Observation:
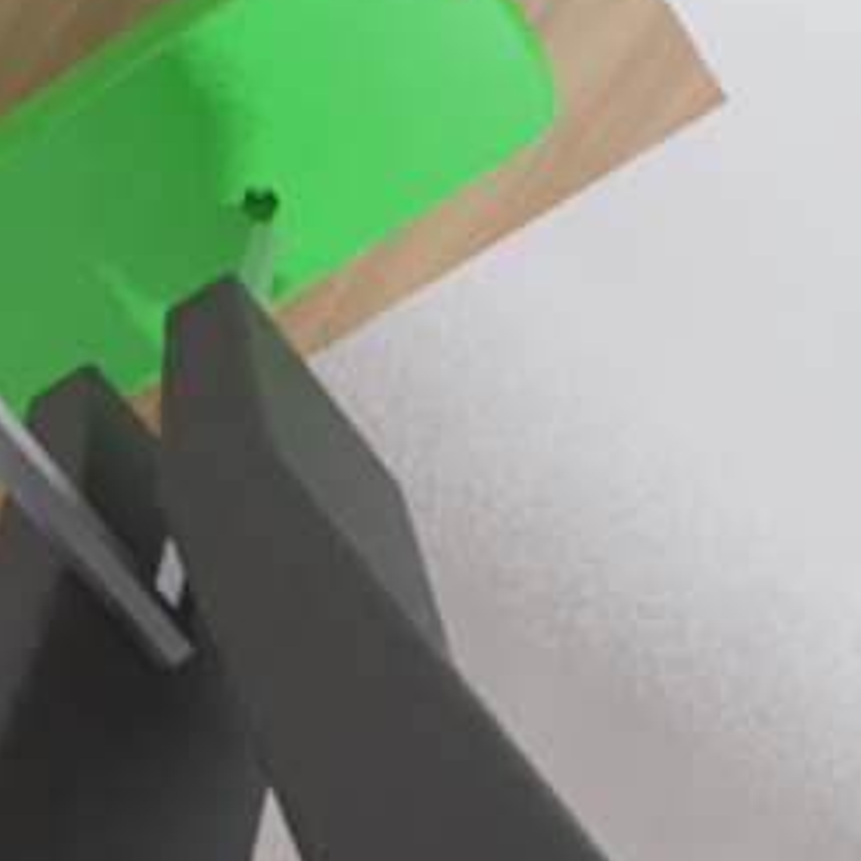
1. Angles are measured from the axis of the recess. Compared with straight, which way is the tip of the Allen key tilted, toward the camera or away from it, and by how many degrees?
Toward the camera, 3°
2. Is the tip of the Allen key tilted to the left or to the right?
The tip is tilted to the right.
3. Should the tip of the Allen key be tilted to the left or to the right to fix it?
The tip should be tilted to the left.
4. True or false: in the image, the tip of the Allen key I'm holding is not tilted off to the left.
True
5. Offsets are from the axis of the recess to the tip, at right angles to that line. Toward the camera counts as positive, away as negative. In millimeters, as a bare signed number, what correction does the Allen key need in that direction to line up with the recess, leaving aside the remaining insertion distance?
2
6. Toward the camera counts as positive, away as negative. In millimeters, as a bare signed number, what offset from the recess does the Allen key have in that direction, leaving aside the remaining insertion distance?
-2
